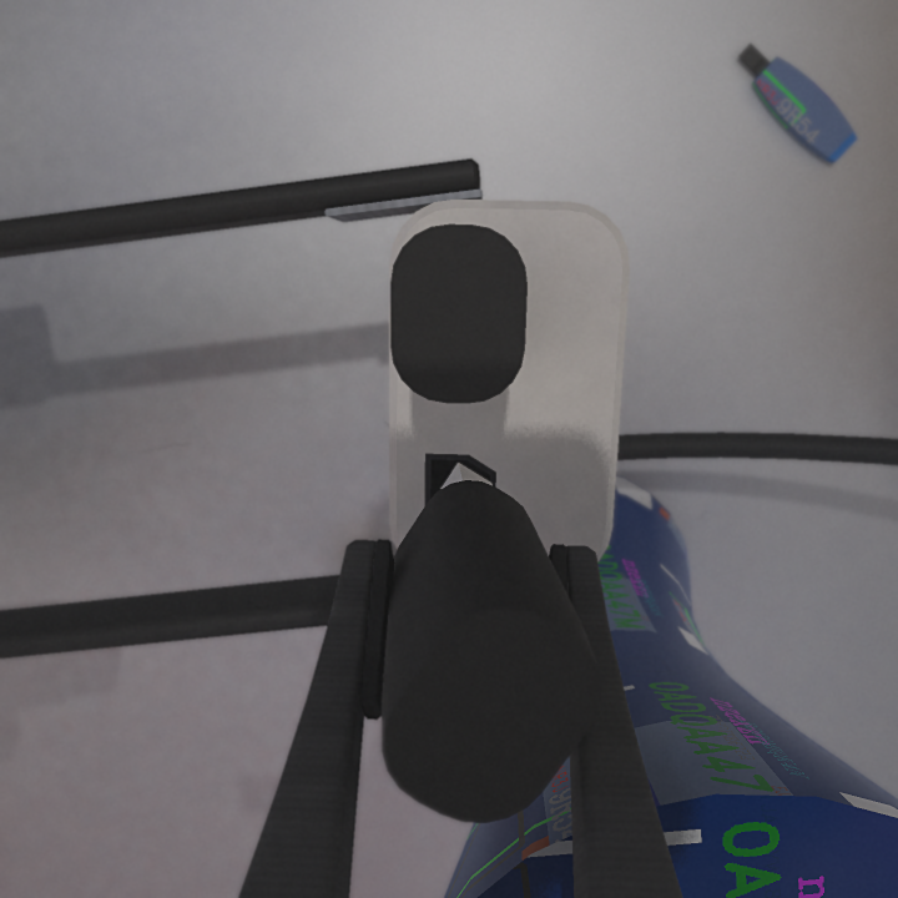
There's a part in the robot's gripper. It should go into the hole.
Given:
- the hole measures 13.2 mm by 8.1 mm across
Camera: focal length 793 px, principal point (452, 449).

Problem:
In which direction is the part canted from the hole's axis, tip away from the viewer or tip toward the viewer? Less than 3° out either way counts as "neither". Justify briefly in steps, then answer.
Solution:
Tip at (456, 522)
30 mm back along its center line: (475, 630)
If it were straight, that would be at (447, 632)
The difference has a component of 4.0 px toward the viewer
At about 10.96 px/mm, that's 4.0 / 10.96 = 0.4 mm
Its tail end leans asin(0.4 / 30) = 1° that way, so its tip points away from the viewer
=> neither
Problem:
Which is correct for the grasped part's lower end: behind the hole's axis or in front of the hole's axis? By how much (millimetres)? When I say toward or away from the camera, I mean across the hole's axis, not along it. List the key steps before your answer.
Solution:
Tip at (456, 522), hole at (459, 506)
Gap along the axis ≈ 13.1 mm
Pushed straight in, it lands at (459, 493)
Its miss has a component of 13.5 px toward the viewer
Scale that way ≈ 6.98 px/mm
Offset = 13.5 / 6.98 = 1.9 mm
=> In front, 1.9 mm
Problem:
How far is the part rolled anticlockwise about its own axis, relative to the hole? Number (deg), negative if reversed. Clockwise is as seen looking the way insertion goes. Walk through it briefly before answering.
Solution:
Across its tip, its midline runs from (429, 506) to (483, 538)
Matched to the hole, that would run from (424, 522) to (488, 522)
So it's rolled about 32° clockwise
=> -32
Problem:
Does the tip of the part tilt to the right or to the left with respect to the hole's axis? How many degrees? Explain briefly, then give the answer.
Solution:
Tip at (456, 522)
30 mm back along its center line: (475, 630)
If it were straight, that would be at (447, 632)
The difference has a component of 28.2 px to the right
At about 11.86 px/mm, that's 28.2 / 11.86 = 2.4 mm
Its tail end leans asin(2.4 / 30) = 5° that way, so its tip points to the left
=> Left, 5°
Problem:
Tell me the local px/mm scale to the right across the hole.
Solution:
7.2
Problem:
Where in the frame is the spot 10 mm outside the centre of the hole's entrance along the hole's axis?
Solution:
(458, 529)
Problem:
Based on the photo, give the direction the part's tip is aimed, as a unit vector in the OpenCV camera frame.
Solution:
[-0.05, -0.21, 0.98]
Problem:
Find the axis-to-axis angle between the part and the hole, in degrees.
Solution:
5°
